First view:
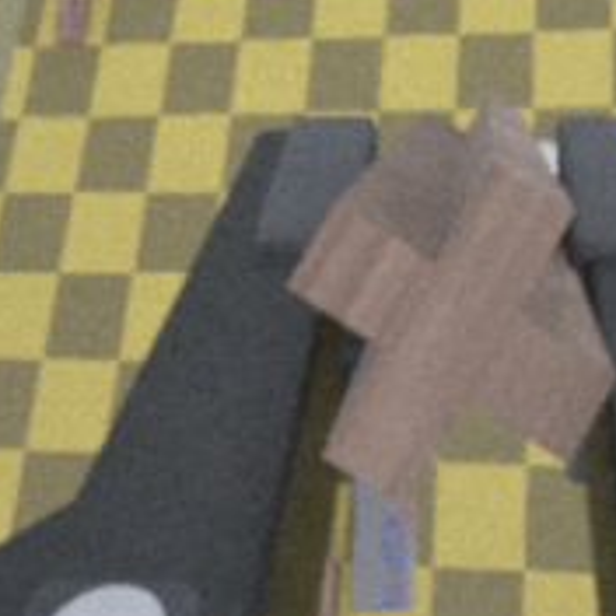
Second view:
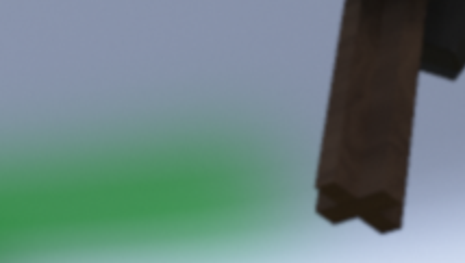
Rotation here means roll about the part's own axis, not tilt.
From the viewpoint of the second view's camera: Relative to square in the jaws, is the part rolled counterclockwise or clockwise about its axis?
Counterclockwise
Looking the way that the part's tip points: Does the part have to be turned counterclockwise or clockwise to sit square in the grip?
Counterclockwise
